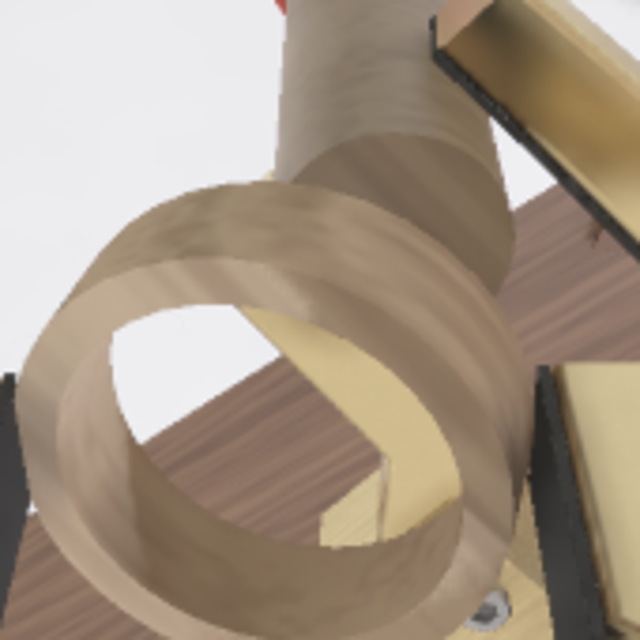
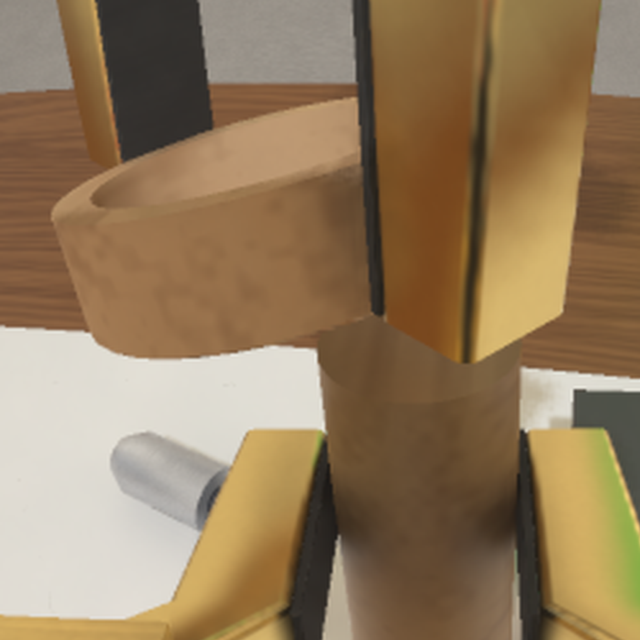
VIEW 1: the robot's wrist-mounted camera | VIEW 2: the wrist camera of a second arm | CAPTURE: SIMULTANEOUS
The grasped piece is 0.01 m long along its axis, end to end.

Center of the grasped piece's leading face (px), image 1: (295, 396)
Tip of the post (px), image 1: (392, 243)
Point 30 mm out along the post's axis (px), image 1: (414, 537)
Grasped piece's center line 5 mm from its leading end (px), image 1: (274, 441)
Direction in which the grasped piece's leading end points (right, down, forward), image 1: [0.23, -0.57, 0.79]
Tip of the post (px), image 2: (419, 342)
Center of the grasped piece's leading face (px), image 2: (288, 268)
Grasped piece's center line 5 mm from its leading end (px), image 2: (271, 207)
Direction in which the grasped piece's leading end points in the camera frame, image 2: [0.18, 0.85, 0.49]
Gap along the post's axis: 7.2 mm
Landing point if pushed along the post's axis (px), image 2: (297, 346)
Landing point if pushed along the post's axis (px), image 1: (296, 336)
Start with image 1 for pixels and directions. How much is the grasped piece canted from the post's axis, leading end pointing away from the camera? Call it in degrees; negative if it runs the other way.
-0.3
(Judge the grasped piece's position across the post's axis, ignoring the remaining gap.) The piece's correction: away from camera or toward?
Toward the camera.
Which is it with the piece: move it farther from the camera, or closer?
Move it closer to the camera, 7.2 mm.
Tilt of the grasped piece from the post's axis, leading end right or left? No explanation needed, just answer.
Right
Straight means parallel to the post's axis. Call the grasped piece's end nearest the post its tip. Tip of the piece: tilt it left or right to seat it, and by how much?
Left by 14.0°
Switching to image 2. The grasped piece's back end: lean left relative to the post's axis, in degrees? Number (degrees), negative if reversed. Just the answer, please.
8.7
